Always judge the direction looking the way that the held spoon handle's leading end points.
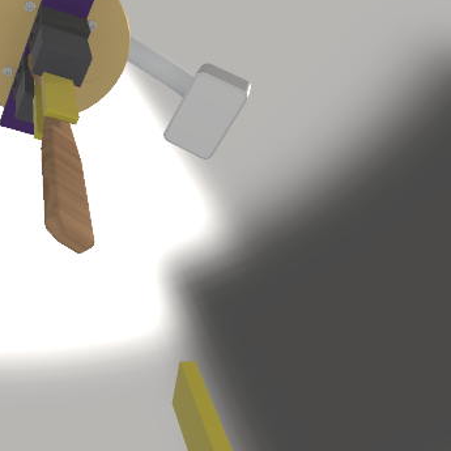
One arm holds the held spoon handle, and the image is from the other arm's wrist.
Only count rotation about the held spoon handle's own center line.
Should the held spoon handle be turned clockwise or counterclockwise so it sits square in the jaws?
clockwise
